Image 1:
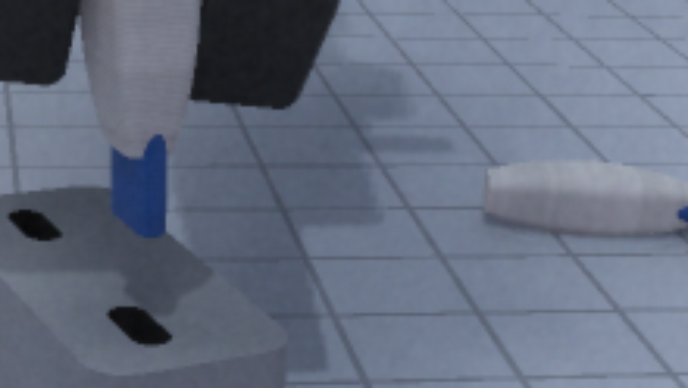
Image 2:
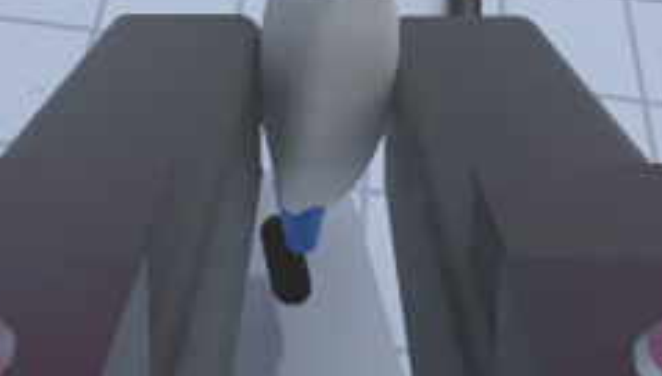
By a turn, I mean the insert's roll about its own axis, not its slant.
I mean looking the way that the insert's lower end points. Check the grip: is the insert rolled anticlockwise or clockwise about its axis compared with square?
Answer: anticlockwise
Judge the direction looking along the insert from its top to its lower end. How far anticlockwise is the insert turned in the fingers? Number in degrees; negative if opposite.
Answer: +14
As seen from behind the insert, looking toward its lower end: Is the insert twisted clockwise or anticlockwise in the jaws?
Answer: anticlockwise
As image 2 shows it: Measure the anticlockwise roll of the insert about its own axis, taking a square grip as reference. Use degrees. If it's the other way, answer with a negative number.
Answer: +14
